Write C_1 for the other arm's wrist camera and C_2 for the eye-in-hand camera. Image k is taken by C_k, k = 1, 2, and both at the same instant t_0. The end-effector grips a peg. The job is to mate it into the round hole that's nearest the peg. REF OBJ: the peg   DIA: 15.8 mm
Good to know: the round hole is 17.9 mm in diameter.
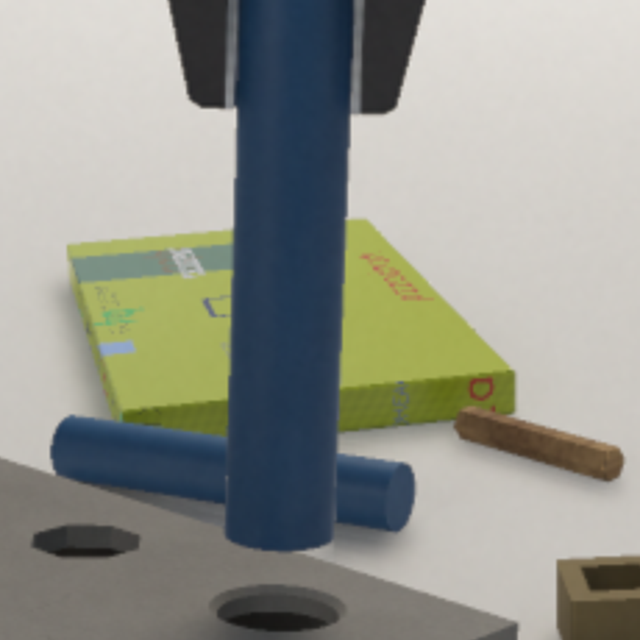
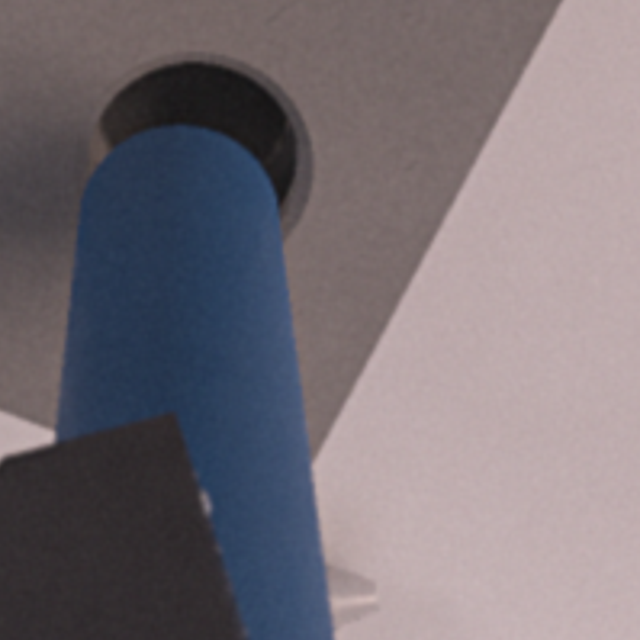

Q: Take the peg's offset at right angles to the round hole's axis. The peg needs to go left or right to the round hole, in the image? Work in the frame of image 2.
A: Right
